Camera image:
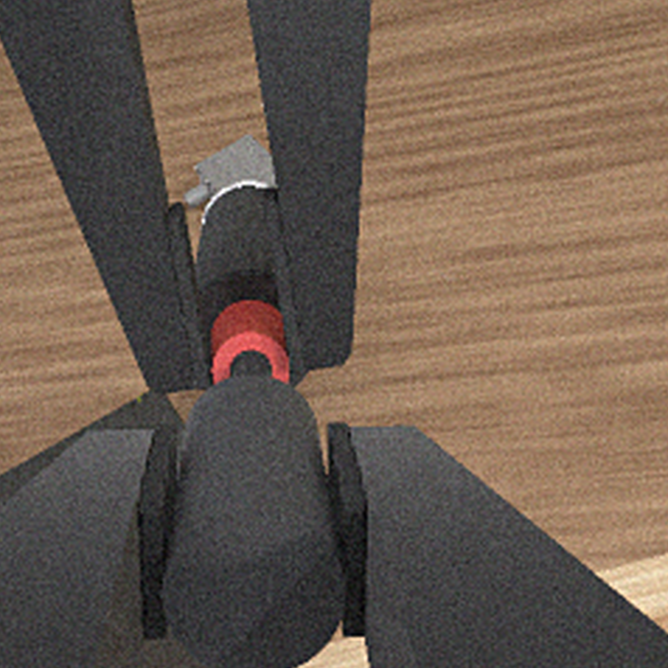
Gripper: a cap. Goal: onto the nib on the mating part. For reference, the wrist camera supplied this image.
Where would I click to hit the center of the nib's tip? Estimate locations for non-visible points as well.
(251, 395)

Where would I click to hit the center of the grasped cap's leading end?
(251, 438)

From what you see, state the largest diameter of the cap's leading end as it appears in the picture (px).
135 px

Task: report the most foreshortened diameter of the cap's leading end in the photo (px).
127 px

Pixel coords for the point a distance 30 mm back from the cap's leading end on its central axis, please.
(253, 560)

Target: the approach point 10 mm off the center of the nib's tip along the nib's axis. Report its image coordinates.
(251, 422)

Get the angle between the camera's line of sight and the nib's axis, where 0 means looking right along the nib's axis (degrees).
16°

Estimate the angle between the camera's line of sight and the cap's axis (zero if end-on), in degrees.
18°

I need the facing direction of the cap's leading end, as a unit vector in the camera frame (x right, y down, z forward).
[0.01, -0.31, 0.95]

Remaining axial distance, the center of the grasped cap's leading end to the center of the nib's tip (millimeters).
19.7 mm

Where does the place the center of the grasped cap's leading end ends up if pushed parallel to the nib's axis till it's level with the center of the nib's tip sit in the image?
(250, 383)

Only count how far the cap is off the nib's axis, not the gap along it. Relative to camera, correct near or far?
Far
